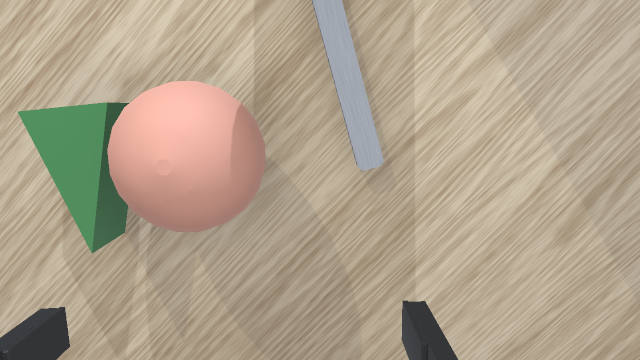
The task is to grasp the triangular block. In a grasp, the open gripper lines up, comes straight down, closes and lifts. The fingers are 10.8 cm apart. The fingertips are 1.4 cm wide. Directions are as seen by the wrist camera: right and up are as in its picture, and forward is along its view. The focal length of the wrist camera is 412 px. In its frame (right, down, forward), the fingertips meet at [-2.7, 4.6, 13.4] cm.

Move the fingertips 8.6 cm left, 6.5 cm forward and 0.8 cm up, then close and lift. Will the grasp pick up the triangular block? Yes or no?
No

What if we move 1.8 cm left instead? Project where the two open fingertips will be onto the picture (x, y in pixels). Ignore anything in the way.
[12, 327] and [346, 321]

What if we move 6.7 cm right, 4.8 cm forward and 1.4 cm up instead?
[286, 255] and [532, 251]

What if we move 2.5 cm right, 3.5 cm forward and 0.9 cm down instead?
[180, 317] and [445, 312]
